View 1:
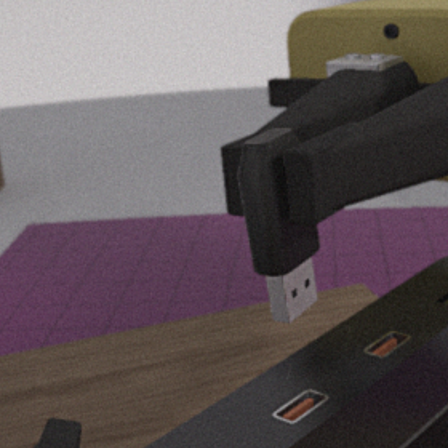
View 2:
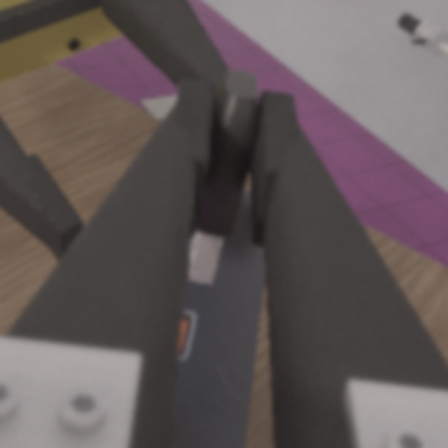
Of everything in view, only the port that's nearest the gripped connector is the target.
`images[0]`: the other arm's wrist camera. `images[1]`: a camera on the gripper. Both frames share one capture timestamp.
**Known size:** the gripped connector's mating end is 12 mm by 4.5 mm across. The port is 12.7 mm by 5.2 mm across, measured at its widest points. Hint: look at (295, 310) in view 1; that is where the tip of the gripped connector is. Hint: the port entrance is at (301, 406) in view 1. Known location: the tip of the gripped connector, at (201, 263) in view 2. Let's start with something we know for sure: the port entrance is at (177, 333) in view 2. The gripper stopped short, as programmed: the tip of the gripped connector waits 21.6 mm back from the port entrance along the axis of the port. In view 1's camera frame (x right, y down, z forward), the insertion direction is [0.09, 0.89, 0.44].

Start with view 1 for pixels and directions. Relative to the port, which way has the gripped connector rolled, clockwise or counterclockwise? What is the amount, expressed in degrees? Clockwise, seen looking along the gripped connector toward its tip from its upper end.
6 degrees counterclockwise
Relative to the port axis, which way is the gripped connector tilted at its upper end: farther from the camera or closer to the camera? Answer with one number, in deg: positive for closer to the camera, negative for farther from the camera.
0
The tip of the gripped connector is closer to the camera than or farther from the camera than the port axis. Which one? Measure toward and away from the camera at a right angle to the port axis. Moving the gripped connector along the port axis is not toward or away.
farther
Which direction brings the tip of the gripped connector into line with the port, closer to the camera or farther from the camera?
closer
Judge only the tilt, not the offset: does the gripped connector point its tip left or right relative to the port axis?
right
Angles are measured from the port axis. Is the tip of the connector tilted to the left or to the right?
The tip is tilted to the right.
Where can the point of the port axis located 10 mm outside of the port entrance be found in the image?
(299, 367)
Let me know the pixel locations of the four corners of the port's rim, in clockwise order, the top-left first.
(274, 414), (309, 390), (326, 397), (292, 422)
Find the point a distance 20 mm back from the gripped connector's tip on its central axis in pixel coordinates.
(282, 225)
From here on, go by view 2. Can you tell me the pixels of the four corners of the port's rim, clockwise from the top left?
(170, 310), (193, 314), (183, 357), (159, 353)
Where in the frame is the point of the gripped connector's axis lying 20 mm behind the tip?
(221, 176)
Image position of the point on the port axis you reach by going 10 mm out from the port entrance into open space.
(181, 294)
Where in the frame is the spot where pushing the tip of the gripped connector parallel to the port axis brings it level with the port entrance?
(189, 349)
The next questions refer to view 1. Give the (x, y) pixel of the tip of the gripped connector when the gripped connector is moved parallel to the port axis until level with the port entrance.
(299, 394)
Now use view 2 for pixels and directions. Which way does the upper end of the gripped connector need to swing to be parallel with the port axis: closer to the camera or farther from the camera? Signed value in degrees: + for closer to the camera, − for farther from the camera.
3
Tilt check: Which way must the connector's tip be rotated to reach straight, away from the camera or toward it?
The tip must be rotated 3° away from the camera.
